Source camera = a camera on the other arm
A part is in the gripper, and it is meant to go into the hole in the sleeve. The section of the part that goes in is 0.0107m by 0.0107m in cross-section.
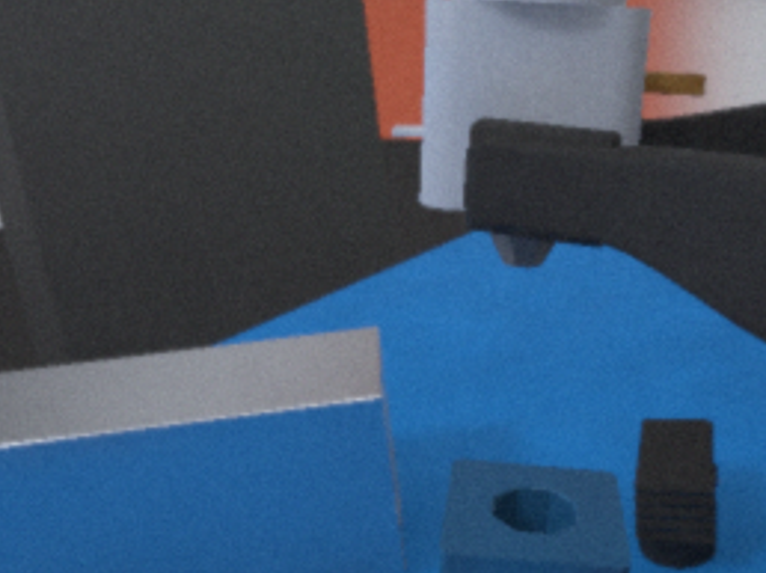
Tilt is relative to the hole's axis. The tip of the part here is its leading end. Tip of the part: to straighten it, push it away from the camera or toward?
Away
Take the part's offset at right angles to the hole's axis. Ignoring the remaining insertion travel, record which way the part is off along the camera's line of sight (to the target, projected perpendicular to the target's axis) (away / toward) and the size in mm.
Away, 17.2 mm
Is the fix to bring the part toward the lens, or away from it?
Toward the lens, 17.2 mm.
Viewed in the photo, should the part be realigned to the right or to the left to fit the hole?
Right
